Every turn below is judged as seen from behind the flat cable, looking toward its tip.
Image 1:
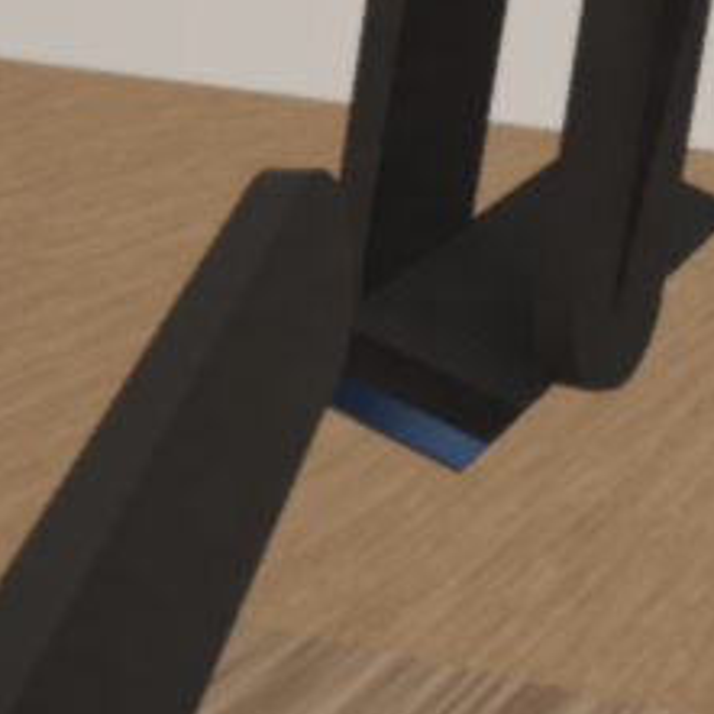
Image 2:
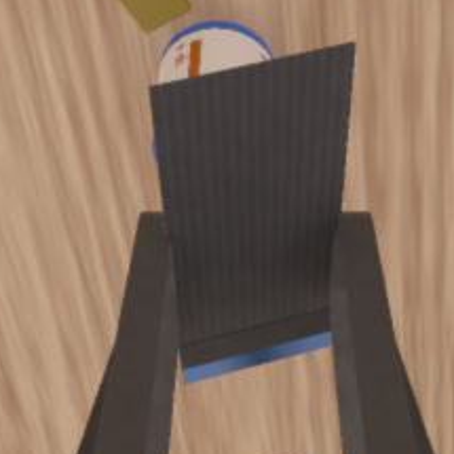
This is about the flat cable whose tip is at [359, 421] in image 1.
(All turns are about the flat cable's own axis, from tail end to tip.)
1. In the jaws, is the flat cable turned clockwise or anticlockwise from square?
Anticlockwise

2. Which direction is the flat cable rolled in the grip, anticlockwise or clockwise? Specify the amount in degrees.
Anticlockwise, 16°
